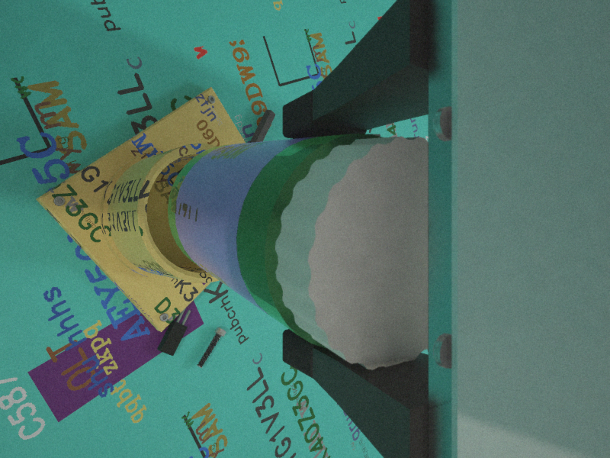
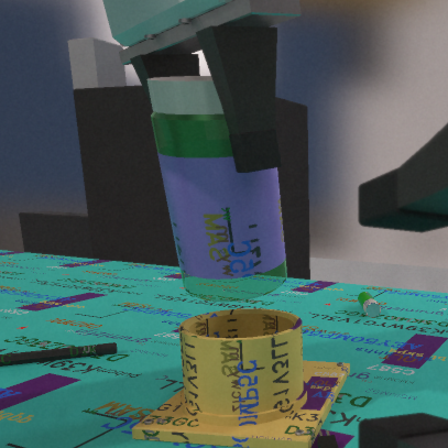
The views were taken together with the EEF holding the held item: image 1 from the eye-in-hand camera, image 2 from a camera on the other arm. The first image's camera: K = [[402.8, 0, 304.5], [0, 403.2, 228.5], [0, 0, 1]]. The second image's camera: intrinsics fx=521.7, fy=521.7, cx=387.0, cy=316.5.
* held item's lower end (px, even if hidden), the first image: (231,209)
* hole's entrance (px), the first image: (208,213)
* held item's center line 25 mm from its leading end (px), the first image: (258,217)
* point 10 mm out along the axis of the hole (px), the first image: (220,212)
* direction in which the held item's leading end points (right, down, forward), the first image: [-0.53, -0.14, 0.83]
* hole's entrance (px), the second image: (242,322)
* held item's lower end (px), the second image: (237,282)
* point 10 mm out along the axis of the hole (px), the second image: (241,303)
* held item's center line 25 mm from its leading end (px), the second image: (230,234)
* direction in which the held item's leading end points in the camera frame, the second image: [0.00, 0.89, 0.46]
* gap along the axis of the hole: 21 mm
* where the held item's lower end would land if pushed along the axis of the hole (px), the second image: (239,322)
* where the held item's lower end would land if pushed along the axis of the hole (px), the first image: (205,211)
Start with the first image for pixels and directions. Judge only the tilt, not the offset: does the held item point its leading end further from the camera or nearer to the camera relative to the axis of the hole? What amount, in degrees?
10° further
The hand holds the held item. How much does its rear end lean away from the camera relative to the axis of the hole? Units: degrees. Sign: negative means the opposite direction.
-10
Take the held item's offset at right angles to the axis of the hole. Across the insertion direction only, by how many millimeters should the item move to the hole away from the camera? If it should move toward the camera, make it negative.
+1 mm
